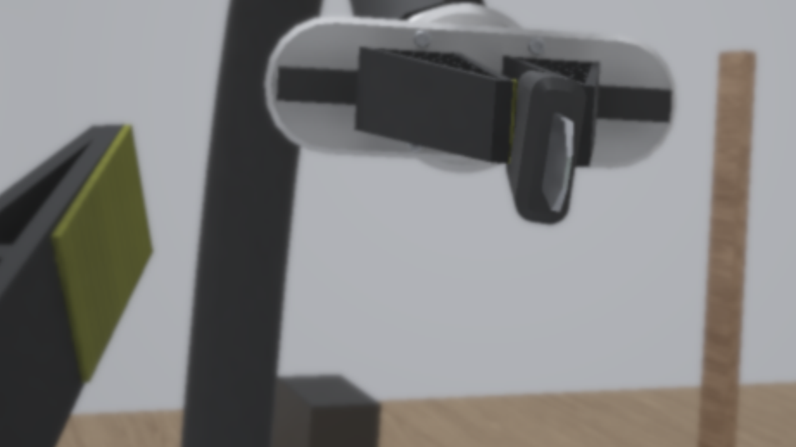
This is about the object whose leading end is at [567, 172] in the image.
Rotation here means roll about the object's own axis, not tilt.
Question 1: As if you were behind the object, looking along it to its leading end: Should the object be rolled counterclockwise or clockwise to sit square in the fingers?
clockwise
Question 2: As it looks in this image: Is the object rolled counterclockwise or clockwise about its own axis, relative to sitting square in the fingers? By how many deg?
clockwise, 4.8 degrees
